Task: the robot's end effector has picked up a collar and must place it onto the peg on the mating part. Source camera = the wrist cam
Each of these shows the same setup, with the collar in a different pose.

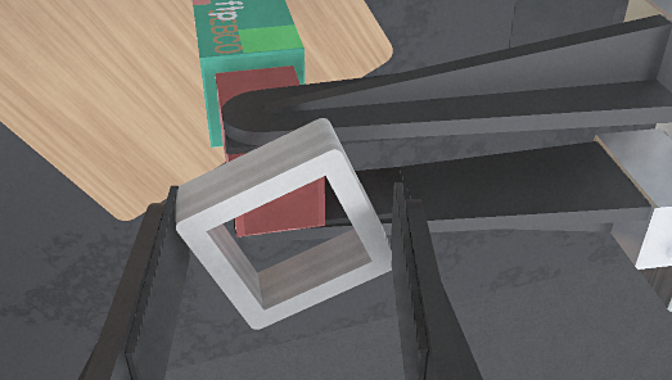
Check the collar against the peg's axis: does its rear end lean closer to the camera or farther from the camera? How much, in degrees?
0 degrees
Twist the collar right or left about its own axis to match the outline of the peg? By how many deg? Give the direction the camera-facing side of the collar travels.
Right, 23 degrees
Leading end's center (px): (284, 211)
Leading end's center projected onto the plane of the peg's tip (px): (279, 192)

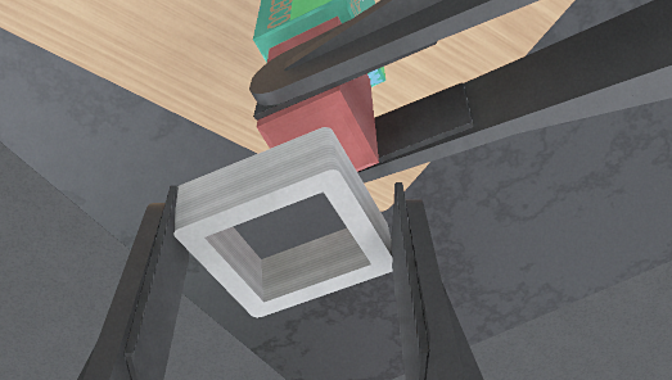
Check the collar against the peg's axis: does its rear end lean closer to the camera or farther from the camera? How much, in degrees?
Farther, 11 degrees
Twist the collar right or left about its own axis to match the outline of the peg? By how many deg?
Left, 2 degrees
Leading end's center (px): (286, 207)
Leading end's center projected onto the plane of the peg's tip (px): (290, 169)
